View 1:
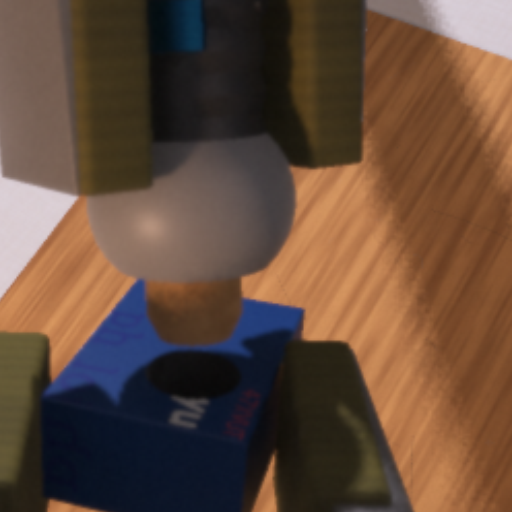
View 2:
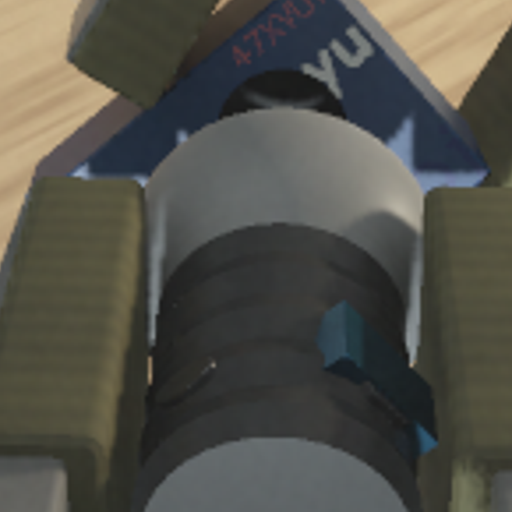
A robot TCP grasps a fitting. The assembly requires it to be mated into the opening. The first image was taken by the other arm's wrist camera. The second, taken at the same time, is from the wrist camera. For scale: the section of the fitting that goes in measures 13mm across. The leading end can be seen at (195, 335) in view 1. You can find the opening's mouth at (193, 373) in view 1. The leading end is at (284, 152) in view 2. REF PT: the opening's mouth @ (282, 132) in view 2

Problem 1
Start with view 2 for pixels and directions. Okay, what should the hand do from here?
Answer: Swing the fitting's rear end 4.1 degrees to the right and 12.6 degrees toward the viewer, pivoting on its leading end. Then slide it straight in.
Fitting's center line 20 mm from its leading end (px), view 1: (190, 189)
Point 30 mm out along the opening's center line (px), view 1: (205, 168)
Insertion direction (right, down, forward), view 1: [-0.04, 0.93, 0.37]
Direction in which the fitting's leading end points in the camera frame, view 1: [0.04, 0.99, 0.16]
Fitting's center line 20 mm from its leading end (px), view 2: (281, 275)
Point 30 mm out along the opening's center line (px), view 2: (295, 245)
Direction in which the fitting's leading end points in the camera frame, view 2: [0.03, -0.40, 0.91]
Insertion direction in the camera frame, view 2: [-0.02, -0.19, 0.98]
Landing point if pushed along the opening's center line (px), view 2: (282, 133)
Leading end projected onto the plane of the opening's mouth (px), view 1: (193, 373)
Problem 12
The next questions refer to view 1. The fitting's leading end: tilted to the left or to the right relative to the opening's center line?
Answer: Right
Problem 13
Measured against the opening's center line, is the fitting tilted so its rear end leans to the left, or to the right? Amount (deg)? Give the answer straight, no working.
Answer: Left, 5.1 degrees
